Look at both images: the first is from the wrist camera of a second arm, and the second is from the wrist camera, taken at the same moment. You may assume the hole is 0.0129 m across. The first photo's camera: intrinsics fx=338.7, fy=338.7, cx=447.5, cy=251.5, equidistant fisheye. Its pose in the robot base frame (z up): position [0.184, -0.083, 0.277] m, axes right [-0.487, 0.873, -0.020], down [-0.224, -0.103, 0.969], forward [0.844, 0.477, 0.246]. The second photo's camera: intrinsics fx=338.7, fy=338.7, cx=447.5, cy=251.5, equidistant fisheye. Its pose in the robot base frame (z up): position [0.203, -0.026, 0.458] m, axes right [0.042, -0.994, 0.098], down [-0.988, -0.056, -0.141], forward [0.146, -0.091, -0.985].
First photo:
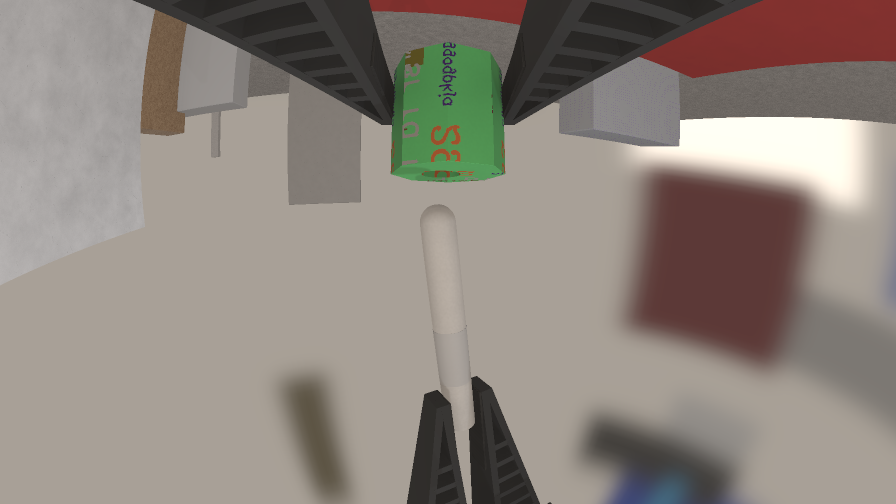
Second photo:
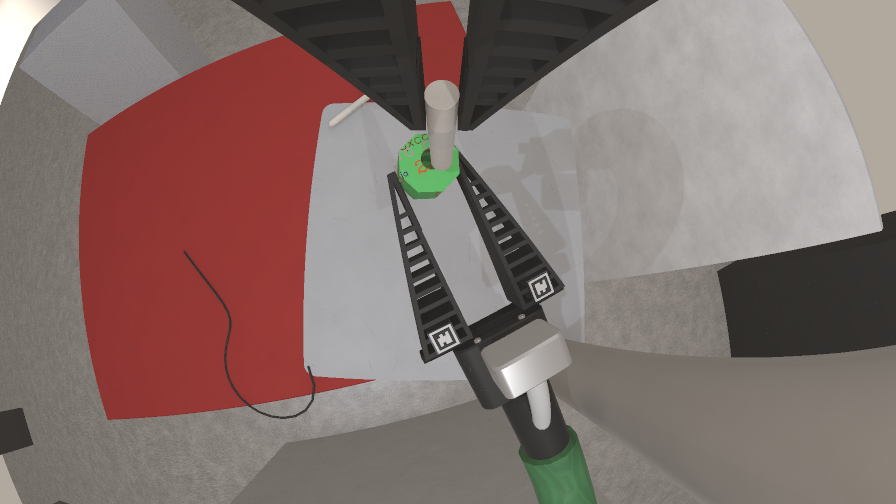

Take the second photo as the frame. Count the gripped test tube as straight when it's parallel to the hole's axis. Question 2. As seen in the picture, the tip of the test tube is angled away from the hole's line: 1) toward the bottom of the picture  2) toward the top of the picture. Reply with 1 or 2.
1
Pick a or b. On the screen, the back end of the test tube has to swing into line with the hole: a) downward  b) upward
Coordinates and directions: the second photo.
a
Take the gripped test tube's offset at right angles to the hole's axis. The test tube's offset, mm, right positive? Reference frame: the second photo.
3.9 mm
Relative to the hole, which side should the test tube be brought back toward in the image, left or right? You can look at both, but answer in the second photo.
Left
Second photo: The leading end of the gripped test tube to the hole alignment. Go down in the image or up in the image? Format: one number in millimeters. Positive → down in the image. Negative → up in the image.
-5.0
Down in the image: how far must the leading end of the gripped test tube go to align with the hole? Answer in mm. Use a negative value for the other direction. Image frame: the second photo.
-5.0
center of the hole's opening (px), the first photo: x=441, y=174
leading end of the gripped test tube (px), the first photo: x=435, y=204
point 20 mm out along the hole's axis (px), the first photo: x=440, y=235
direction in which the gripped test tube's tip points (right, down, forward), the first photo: [-0.10, -0.98, -0.17]
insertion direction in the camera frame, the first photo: [0.00, -1.00, -0.05]
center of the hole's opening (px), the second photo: x=431, y=158
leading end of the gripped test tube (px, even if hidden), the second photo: x=441, y=163
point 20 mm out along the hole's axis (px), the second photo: x=436, y=150
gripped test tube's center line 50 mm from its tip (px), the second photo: x=441, y=129
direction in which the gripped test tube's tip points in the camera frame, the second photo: [-0.02, 0.02, 1.00]
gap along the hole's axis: 10.6 mm
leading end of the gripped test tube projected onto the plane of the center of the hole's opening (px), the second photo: x=438, y=167
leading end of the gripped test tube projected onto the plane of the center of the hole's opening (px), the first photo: x=436, y=170
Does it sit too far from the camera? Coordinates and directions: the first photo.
No.
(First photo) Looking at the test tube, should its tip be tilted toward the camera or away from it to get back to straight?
away
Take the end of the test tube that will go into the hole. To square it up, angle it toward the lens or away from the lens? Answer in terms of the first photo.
Away from the lens
